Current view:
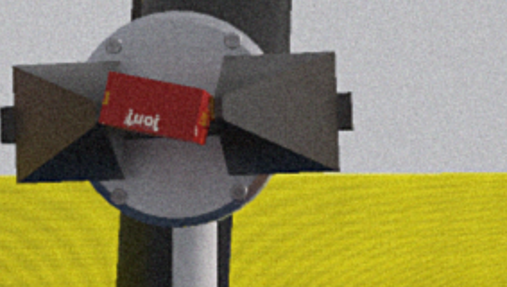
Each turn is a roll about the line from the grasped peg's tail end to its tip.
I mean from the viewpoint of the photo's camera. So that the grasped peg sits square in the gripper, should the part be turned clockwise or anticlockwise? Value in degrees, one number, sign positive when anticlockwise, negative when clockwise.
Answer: 13.3
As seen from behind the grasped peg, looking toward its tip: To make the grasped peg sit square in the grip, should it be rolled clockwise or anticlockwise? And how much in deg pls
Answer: 13.3° clockwise
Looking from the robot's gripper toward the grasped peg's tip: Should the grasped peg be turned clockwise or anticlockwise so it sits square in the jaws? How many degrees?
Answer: 13.3° clockwise
